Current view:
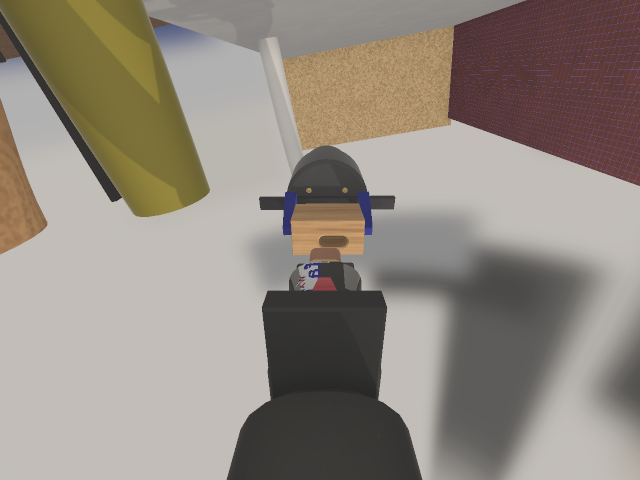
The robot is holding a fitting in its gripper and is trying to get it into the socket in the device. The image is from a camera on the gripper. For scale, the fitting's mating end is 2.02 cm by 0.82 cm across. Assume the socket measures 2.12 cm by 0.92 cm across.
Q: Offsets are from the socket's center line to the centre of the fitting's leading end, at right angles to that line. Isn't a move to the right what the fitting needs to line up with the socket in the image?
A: Yes
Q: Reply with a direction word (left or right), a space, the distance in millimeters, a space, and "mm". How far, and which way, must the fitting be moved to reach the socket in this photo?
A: right 5.8 mm
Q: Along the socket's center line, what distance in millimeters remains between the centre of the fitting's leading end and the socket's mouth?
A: 17.0 mm
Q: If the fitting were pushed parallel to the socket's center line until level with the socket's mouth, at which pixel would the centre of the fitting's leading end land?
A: (325, 242)
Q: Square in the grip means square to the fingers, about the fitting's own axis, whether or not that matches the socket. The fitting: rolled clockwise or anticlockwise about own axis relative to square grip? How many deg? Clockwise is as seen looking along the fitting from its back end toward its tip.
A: 0.0 degrees
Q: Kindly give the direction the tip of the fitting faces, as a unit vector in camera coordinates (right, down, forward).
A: [0.00, -0.47, 0.88]
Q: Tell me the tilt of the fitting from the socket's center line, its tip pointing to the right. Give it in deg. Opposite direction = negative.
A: 0.2
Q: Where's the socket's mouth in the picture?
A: (333, 241)
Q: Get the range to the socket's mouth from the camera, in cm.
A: 19.9 cm
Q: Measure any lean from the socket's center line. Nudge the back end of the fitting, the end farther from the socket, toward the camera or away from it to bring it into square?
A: Toward the camera
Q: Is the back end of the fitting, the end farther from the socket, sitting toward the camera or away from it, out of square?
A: Away from it
